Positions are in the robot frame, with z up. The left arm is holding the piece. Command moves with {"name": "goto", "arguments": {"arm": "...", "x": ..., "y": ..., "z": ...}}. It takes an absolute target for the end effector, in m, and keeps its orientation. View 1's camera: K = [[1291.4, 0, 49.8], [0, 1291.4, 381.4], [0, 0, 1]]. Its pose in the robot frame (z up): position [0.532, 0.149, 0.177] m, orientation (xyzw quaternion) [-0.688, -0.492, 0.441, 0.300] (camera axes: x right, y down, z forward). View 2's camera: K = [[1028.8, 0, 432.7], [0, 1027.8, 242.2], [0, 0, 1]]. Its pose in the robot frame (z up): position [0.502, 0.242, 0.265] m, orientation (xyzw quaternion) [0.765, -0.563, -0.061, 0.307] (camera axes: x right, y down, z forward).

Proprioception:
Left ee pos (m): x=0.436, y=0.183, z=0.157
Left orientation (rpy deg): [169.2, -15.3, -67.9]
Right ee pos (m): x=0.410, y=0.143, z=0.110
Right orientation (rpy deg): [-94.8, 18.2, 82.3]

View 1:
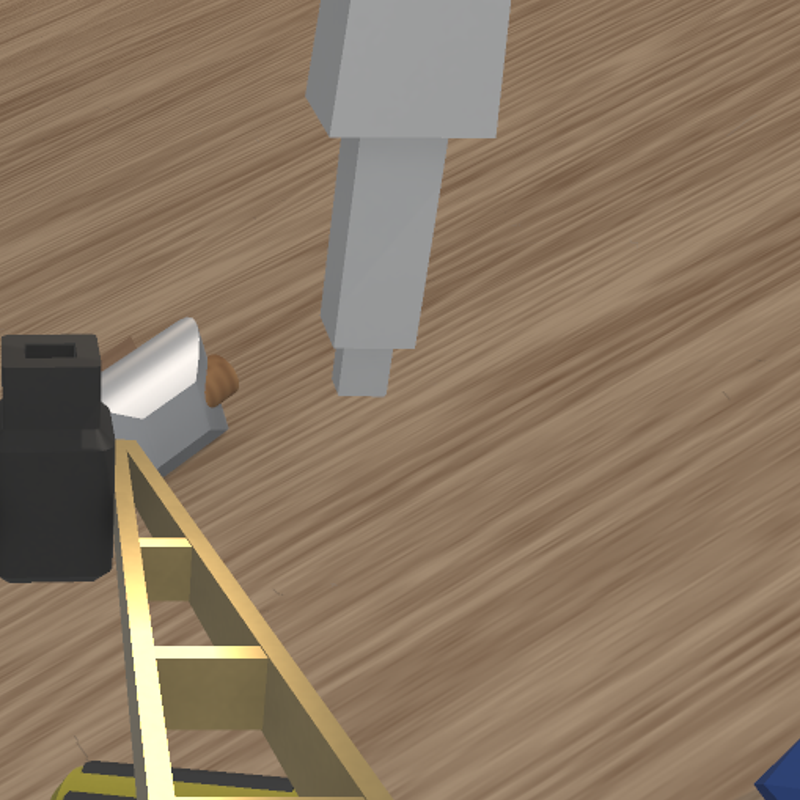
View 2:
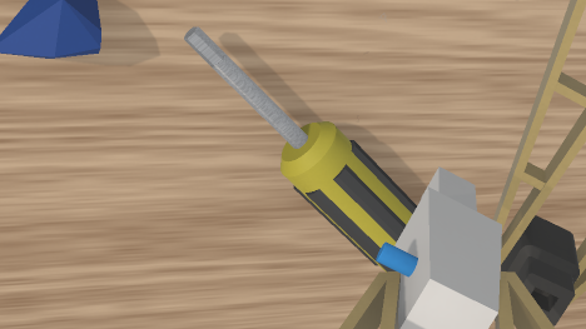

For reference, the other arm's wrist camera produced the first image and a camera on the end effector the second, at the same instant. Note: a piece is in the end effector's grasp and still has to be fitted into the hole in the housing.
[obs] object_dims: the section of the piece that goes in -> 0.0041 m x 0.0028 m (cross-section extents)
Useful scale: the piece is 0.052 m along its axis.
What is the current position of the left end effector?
x=0.436, y=0.183, z=0.157
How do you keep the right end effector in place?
{"name": "goto", "arguments": {"arm": "right", "x": 0.410, "y": 0.143, "z": 0.110}}
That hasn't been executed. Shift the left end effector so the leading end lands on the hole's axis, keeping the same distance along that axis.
{"name": "goto", "arguments": {"arm": "left", "x": 0.419, "y": 0.159, "z": 0.165}}
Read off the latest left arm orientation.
[169.2, -15.3, -67.9]
